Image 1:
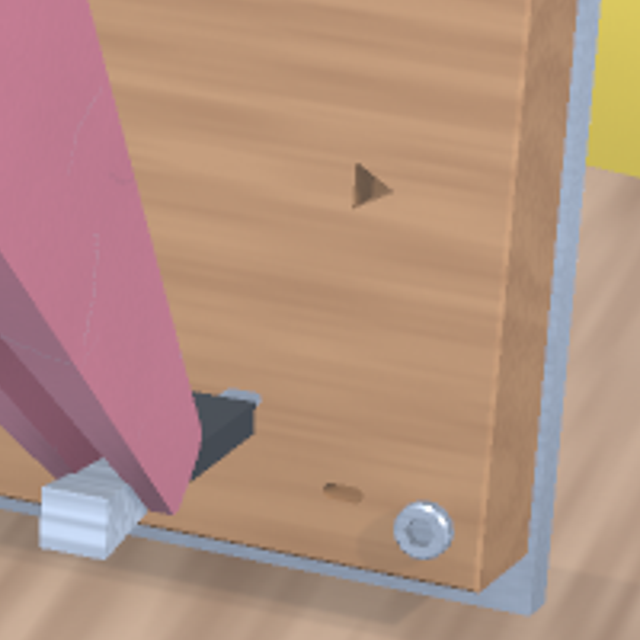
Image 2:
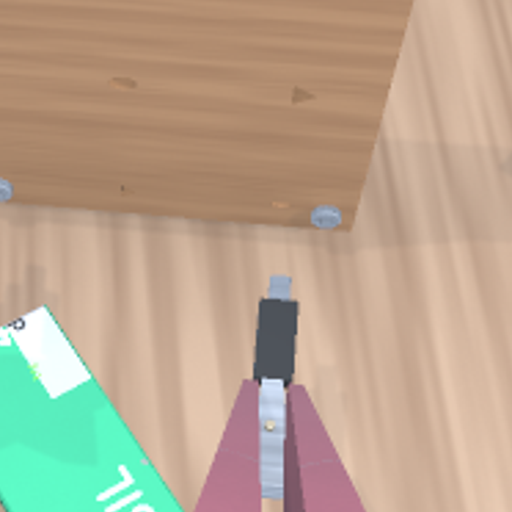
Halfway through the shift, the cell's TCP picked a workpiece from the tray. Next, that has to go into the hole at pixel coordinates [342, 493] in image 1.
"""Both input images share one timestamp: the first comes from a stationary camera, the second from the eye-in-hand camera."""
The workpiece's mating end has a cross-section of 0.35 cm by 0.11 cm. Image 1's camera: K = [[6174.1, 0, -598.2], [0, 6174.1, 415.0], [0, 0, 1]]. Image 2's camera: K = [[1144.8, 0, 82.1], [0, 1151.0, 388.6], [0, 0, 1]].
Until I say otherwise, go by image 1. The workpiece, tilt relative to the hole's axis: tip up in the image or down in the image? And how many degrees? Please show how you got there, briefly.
Tip at (243, 395)
30 mm back along its center line: (109, 496)
If it were straight, that would be at (110, 485)
The difference has a component of 11.3 px down in the image
At about 11.12 px/mm, that's 11.3 / 11.12 = 1.0 mm
Its back end leans asin(1.0 / 30) = 2° that way, so its tip points up in the image
Answer: up, 2°
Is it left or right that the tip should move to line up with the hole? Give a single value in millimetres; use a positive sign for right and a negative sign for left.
-0.3
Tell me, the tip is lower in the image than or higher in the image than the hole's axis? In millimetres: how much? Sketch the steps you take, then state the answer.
Tip at (243, 395), hole at (342, 493)
Gap along the axis ≈ 26.9 mm
Pushed straight in, it lands at (353, 322)
Its miss has a component of 171.8 px up in the image
Scale that way ≈ 10.21 px/mm
Offset = 171.8 / 10.21 = 16.8 mm
Answer: higher, 16.8 mm
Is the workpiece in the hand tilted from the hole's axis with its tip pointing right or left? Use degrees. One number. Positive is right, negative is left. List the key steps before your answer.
Tip at (243, 395)
30 mm back along its center line: (109, 496)
If it were straight, that would be at (110, 485)
The difference has a component of 0.9 px left
At about 10.94 px/mm, that's 0.9 / 10.94 = 0.1 mm
Its back end leans asin(0.1 / 30) = 0° that way
Answer: 0
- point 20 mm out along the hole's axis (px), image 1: (262, 552)
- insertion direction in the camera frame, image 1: [0.49, -0.26, 0.83]
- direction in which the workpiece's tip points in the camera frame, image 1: [0.50, -0.29, 0.82]
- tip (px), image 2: (280, 277)
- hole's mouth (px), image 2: (282, 204)
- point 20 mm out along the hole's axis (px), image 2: (275, 295)
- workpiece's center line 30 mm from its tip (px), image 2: (267, 445)
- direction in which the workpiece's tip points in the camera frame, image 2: [0.14, -0.90, 0.41]
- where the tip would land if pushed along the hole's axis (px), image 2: (290, 147)
